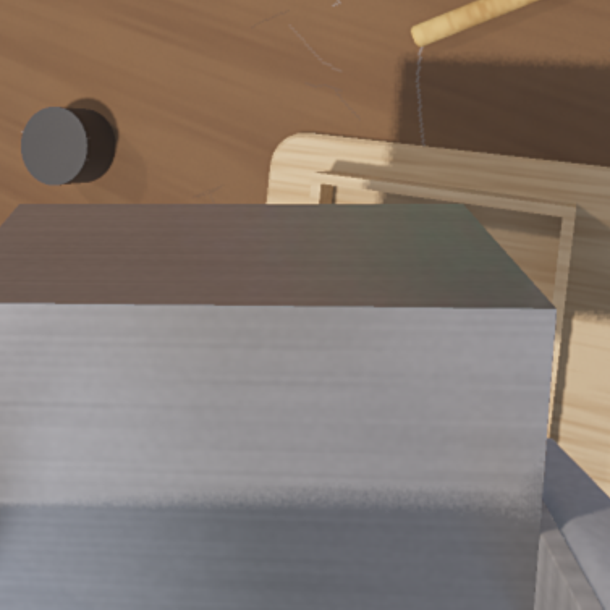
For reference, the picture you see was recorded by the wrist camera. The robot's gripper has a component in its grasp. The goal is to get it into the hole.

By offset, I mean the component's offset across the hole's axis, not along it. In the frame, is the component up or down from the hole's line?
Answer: It's up from the line in the frame.
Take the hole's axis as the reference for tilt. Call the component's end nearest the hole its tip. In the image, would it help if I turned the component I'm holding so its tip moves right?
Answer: Yes
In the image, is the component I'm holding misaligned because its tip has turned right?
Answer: No
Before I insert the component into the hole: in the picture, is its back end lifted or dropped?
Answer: Dropped
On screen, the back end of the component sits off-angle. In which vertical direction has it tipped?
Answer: Down
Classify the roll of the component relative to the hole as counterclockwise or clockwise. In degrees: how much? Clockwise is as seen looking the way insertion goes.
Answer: 4 degrees counterclockwise
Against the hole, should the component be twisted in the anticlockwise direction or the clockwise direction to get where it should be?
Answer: clockwise
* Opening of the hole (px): [421, 314]
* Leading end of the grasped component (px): [237, 405]
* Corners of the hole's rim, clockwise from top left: [320, 183], [562, 217], [533, 460], [297, 399]
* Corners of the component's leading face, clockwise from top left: [19, 203], [463, 204], [443, 593], [43, 578]
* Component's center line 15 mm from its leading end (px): [238, 495]
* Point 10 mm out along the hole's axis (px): [413, 323]
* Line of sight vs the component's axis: 31 degrees
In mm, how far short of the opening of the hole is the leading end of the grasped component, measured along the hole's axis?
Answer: Hard to tell when looking along the axis: probably 86 to 105 mm. A look from the side would settle it.
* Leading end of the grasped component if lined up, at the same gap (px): [271, 486]
